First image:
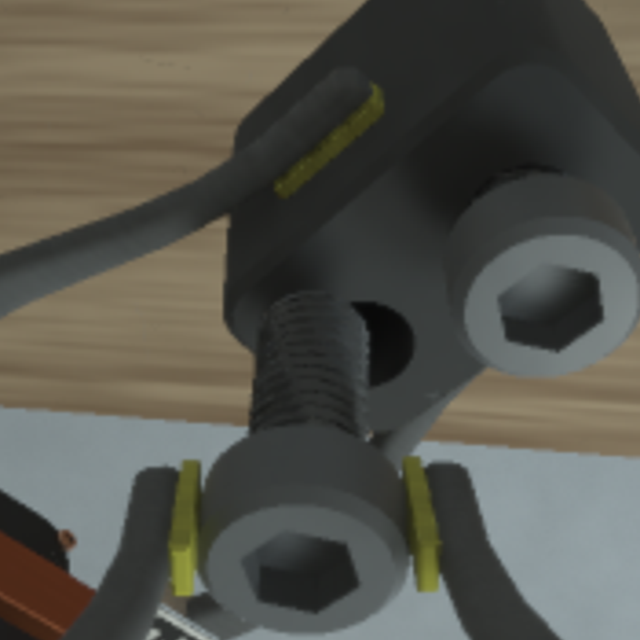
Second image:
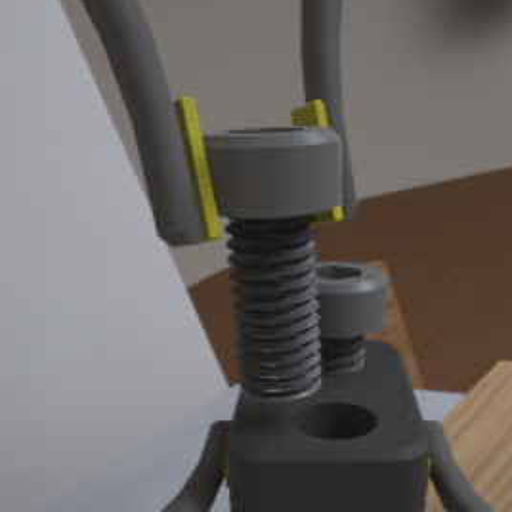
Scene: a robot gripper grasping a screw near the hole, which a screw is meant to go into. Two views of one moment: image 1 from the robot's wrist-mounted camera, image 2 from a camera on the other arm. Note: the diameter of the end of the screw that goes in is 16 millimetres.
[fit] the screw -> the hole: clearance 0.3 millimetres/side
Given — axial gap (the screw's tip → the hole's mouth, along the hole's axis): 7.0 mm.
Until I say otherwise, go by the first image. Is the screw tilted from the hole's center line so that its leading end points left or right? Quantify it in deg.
3 deg right

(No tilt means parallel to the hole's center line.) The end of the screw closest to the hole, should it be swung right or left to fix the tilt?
It should be swung left.

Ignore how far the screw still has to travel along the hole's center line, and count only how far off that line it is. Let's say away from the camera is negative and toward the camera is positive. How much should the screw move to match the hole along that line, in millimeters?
-7.9 mm
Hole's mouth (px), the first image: (360, 346)
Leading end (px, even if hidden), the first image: (312, 334)
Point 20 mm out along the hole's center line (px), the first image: (367, 434)
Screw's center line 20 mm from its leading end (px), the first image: (307, 427)
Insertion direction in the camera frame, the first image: [0.01, -0.63, 0.77]
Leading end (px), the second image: (280, 386)
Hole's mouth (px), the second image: (335, 420)
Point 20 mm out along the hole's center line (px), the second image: (336, 321)
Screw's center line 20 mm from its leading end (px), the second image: (273, 284)
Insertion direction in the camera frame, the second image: [0.00, 0.92, 0.40]
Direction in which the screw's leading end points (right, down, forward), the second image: [0.03, 0.90, 0.43]
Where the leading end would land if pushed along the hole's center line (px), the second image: (281, 419)
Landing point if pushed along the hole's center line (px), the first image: (311, 306)
